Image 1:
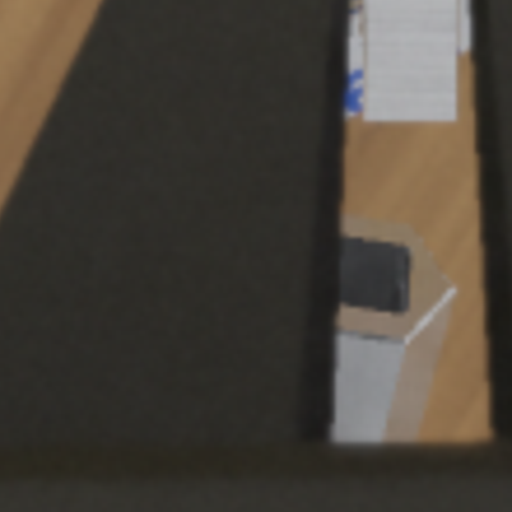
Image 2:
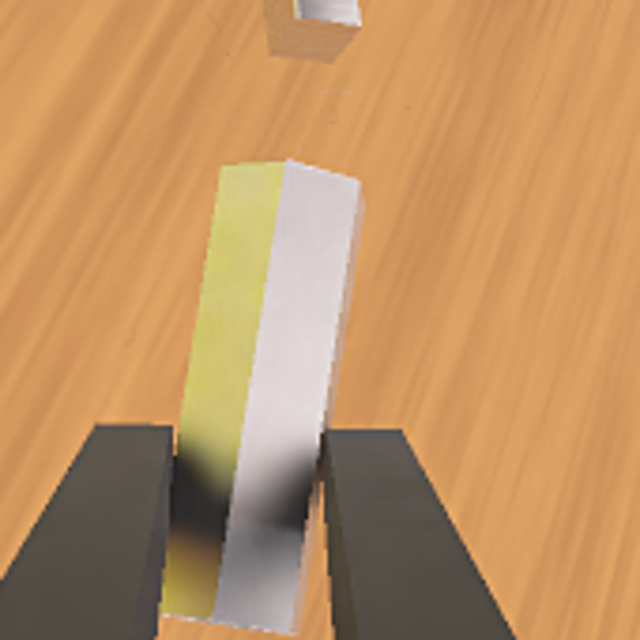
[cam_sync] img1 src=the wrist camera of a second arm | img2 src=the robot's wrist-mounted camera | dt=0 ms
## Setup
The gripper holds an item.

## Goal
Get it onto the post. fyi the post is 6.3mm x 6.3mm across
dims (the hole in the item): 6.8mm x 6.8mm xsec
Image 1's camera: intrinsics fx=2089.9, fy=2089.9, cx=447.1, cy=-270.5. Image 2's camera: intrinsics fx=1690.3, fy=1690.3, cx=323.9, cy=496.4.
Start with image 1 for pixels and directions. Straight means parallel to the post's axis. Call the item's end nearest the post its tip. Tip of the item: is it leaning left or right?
Right.
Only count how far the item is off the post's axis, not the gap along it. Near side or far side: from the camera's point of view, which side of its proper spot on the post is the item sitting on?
Far side
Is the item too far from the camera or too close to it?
Too far from the camera, by 1 mm.
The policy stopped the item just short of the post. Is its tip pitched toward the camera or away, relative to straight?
Its tip is pitched toward the camera.
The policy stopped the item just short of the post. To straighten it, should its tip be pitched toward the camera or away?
Its tip should be pitched away from the camera.
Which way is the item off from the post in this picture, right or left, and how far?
Left, 3 mm
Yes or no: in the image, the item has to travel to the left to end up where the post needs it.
No
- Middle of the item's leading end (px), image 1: (362, 272)
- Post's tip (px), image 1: (410, 100)
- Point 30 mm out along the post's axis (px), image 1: (412, 489)
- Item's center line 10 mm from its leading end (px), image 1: (339, 373)
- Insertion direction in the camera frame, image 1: [0.00, -0.97, -0.25]
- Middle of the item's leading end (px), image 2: (295, 183)
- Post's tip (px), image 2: (315, 41)
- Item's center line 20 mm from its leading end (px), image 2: (258, 413)
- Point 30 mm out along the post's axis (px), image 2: (363, 362)
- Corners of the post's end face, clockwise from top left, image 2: (297, 17), (363, 26), (331, 63), (267, 55)
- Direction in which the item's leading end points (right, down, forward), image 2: [0.15, -0.98, 0.11]
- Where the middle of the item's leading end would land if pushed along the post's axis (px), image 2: (275, 42)
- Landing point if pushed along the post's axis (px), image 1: (360, 94)
